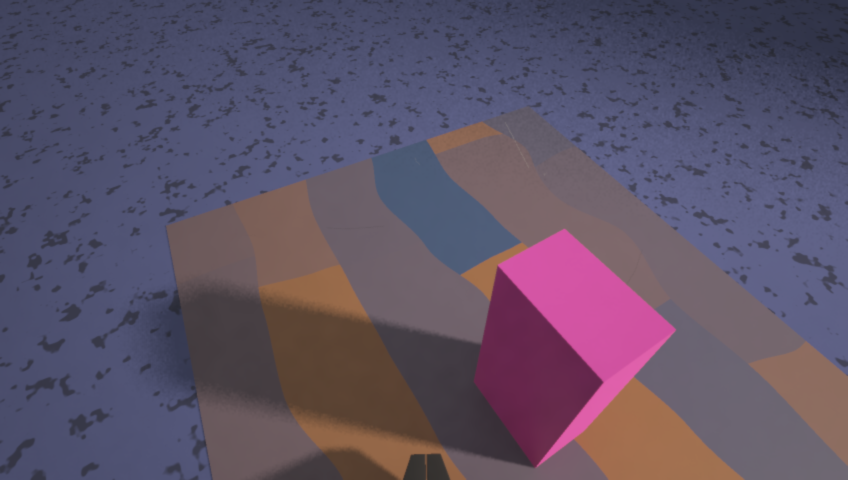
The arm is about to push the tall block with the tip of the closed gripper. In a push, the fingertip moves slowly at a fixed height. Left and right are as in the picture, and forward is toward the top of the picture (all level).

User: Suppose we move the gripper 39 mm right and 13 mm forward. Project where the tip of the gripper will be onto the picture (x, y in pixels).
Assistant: [553, 421]

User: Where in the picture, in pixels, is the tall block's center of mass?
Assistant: [548, 362]

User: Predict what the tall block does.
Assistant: It slides, and turns counterclockwise by about 40° (seen from above).
